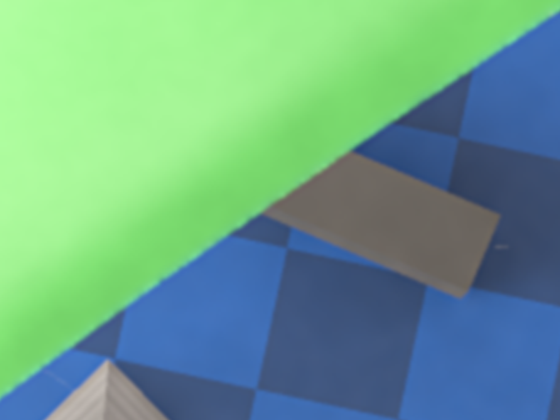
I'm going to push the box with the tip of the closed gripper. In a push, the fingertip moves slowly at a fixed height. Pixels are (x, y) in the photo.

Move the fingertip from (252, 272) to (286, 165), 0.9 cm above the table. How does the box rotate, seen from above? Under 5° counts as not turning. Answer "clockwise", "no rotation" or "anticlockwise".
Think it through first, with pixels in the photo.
In the photo, it goes mostly up.
The center of mass is at (375, 213).
The push's line passes left of the center of mass.
Pushing up, left of the center of mass, turns it clockwise.
Answer: clockwise
